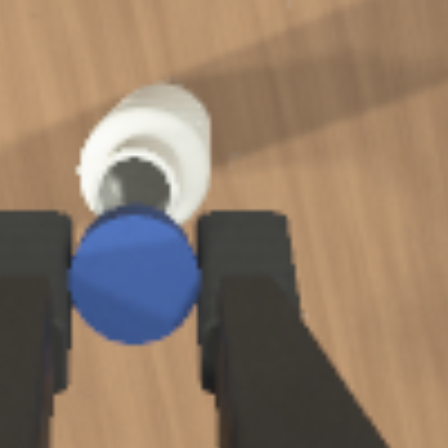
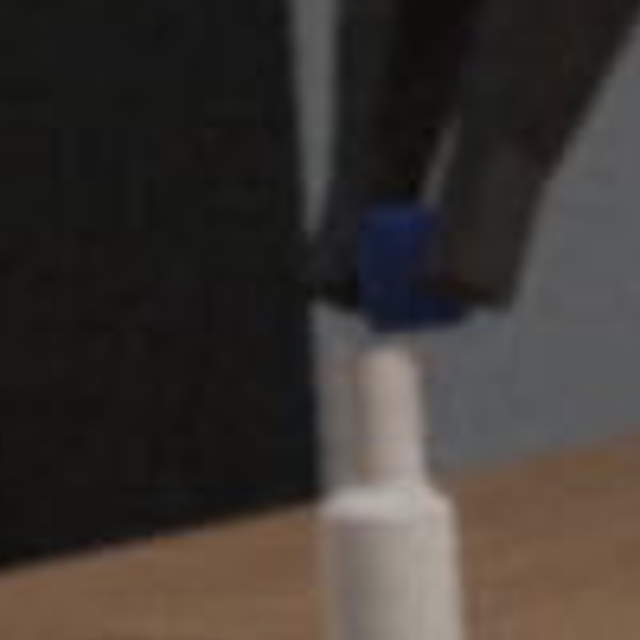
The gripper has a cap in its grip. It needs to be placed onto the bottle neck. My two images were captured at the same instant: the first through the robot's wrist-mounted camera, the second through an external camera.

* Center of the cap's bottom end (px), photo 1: x=134, y=262
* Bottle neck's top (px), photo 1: x=134, y=193
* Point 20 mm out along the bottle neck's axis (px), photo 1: x=123, y=217
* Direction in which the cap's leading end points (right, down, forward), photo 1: [0.00, -0.08, 1.00]
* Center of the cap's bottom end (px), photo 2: x=420, y=327
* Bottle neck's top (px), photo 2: x=374, y=348
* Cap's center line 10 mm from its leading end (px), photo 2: x=409, y=253
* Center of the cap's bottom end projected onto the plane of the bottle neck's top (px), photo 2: x=421, y=342
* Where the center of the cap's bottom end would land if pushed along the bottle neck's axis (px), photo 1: x=135, y=259
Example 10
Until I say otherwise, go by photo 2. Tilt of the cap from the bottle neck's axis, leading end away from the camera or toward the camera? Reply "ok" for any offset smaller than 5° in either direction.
ok
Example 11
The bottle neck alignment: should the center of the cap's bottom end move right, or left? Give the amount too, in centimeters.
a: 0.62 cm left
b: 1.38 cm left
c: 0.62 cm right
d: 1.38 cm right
a
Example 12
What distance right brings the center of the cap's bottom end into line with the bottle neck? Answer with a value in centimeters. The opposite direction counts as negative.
-0.62
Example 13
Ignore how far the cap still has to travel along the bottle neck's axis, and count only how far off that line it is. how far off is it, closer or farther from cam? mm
farther, 5.2 mm
